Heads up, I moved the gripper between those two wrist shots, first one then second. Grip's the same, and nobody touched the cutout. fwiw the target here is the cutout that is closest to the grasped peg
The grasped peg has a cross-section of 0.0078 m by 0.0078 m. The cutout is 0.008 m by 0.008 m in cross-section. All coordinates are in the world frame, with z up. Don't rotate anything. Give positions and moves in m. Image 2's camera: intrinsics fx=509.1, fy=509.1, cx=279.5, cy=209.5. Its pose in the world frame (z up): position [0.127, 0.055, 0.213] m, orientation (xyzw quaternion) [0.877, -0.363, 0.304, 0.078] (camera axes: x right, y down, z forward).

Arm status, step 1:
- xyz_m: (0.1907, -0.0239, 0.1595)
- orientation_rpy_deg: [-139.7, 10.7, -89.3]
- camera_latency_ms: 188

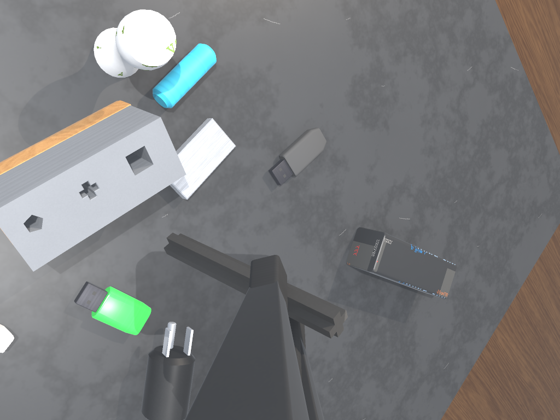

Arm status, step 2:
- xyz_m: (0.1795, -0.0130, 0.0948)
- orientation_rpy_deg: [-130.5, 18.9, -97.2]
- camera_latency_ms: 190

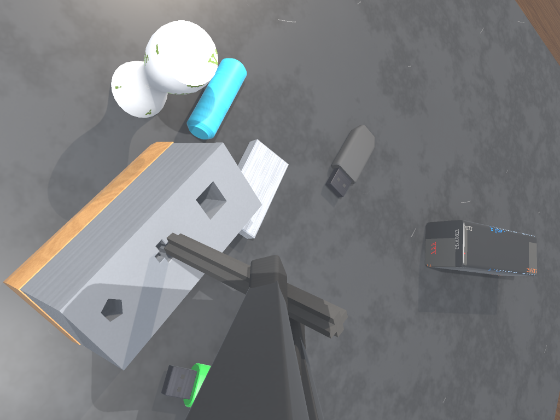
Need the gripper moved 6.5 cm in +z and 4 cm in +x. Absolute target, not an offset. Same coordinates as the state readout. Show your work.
Now at (0.1795, -0.0130, 0.0948)
Move by (0.0400, 0.0000, 0.0650)
x: 0.1795 + 0.0400 = 0.2195
y: -0.0130 + 0.0000 = -0.0130
z: 0.0948 + 0.0650 = 0.1598
Final answer: (0.2195, -0.0130, 0.1598)
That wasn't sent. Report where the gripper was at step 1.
(0.1907, -0.0239, 0.1595)
